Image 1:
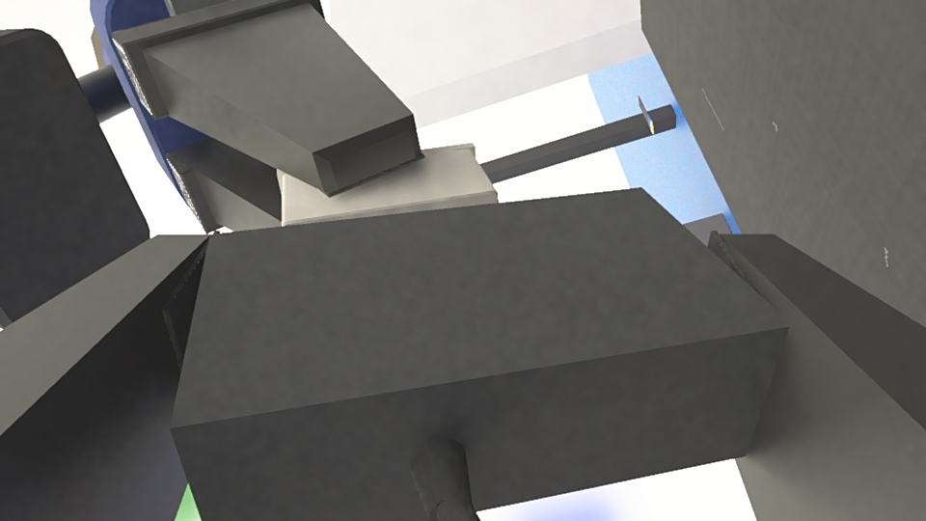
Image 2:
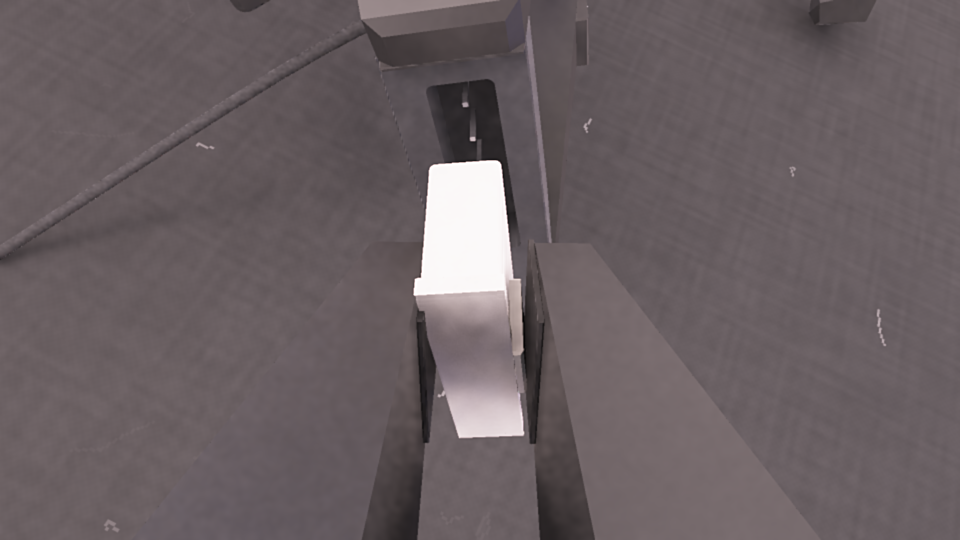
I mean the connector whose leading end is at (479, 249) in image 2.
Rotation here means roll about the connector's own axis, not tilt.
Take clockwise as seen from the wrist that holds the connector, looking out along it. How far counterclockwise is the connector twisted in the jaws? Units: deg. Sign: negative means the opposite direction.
6
